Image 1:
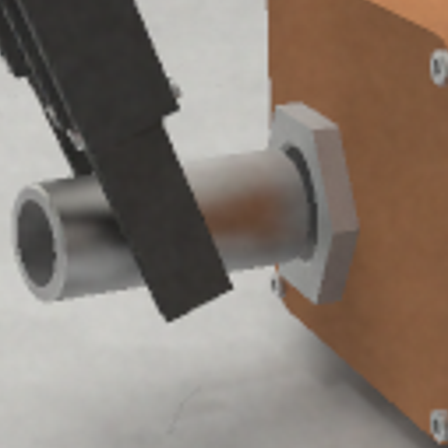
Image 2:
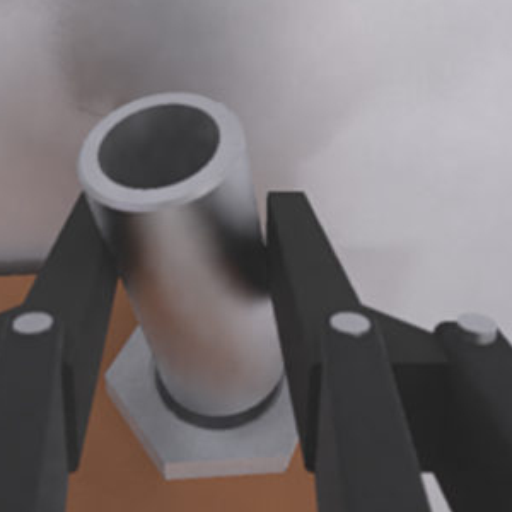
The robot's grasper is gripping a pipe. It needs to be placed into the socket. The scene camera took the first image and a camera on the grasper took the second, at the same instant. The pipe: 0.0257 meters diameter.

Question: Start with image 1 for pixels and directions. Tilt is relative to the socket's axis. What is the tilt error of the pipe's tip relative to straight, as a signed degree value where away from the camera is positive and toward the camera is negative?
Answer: +12°
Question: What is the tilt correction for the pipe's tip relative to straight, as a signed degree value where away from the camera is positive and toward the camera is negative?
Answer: -12°
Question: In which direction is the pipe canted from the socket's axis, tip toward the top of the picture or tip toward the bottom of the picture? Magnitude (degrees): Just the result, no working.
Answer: 1° up
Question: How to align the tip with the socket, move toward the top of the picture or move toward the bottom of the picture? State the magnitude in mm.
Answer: 0.2 mm down
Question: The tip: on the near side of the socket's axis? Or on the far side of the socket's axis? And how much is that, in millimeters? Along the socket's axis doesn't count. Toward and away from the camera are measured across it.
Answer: 1.0 mm to the far side
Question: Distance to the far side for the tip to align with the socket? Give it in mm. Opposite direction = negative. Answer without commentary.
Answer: -1.0
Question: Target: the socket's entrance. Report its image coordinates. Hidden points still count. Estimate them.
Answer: (295, 204)
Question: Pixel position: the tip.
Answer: (278, 206)
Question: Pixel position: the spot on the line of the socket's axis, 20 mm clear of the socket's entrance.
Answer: (209, 216)
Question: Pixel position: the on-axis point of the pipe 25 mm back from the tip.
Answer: (179, 221)
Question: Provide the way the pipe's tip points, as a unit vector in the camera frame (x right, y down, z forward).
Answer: [0.89, -0.17, 0.43]
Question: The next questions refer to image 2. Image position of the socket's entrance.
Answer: (216, 368)
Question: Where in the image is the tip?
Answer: (221, 357)
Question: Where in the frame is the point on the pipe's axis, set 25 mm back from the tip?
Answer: (199, 283)
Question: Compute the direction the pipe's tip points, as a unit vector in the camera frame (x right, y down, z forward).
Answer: [0.18, 0.70, 0.69]
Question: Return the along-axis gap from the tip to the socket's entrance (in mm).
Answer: 3.7
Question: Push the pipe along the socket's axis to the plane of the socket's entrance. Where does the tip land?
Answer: (221, 368)
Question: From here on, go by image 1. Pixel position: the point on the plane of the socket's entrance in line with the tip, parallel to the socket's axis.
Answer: (293, 204)
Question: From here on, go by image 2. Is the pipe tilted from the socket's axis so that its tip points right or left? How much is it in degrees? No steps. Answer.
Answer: 11° right
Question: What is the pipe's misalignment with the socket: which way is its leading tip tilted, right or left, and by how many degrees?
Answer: Right, 11 degrees
